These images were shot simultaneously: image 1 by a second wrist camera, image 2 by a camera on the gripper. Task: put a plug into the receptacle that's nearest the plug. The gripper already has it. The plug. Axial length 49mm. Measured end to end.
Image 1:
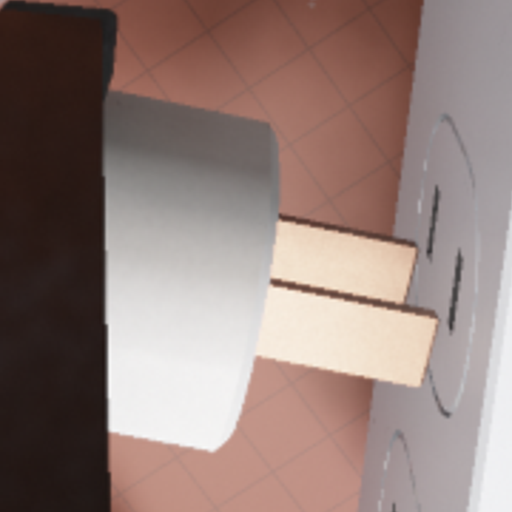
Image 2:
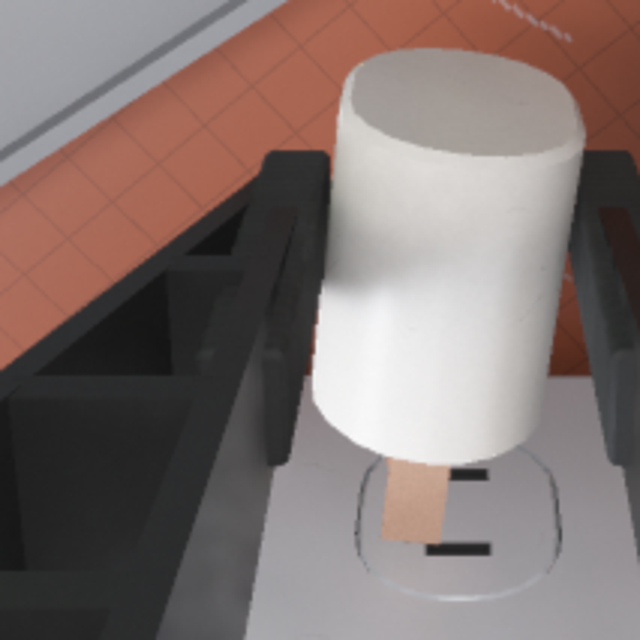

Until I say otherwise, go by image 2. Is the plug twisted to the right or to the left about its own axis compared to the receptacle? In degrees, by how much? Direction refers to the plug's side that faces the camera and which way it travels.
Right, 1 degree
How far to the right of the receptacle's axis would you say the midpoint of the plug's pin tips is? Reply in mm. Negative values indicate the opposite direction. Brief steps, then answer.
Leading end at (411, 501), receptacle at (458, 510)
Gap along the axis ≈ 1.5 mm
Pushed straight in, it lands at (411, 512)
Its miss has a component of 47.0 px to the left
Scale that way ≈ 8.92 px/mm
Offset = 47.0 / 8.92 = 5.3 mm
Final answer: -5.3
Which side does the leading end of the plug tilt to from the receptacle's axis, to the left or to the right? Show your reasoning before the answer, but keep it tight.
Leading end at (411, 501)
30 mm back along its center line: (442, 261)
If it were straight, that would be at (409, 259)
The difference has a component of 33.5 px to the right
At about 9.52 px/mm, that's 33.5 / 9.52 = 3.5 mm
Its rear end leans asin(3.5 / 30) = 7° that way, so its leading end points to the left
Final answer: Left
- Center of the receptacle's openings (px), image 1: (443, 255)
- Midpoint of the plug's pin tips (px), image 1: (421, 310)
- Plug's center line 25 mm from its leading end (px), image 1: (149, 256)
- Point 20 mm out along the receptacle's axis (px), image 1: (222, 236)
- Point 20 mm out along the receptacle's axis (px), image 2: (458, 353)
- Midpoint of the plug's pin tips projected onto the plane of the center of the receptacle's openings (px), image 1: (436, 312)
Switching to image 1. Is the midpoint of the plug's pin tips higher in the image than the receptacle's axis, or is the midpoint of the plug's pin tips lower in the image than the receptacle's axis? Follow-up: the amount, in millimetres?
Lower, 4.8 mm
